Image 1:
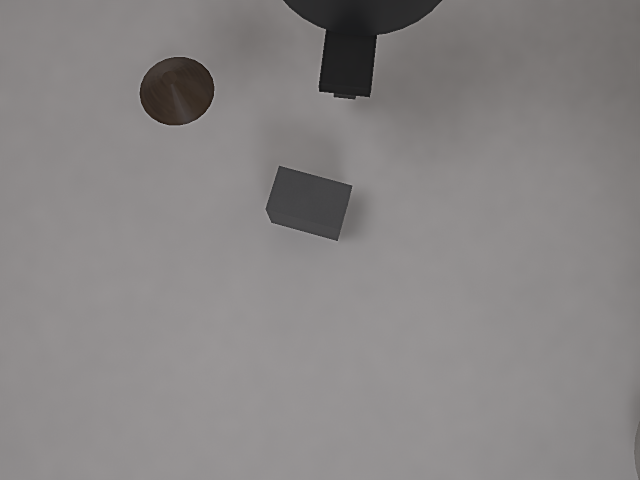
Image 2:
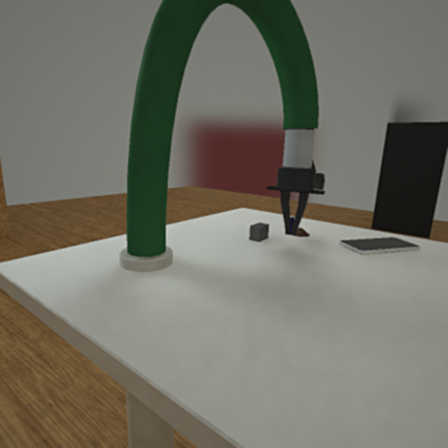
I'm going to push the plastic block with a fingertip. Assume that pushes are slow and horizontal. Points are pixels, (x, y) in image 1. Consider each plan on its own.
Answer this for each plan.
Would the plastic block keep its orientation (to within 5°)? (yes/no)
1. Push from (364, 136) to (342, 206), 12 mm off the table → no
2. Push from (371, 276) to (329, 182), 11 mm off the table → no
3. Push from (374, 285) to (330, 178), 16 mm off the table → no
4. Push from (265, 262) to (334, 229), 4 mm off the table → no
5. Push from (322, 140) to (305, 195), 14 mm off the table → no
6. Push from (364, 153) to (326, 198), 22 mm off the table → no
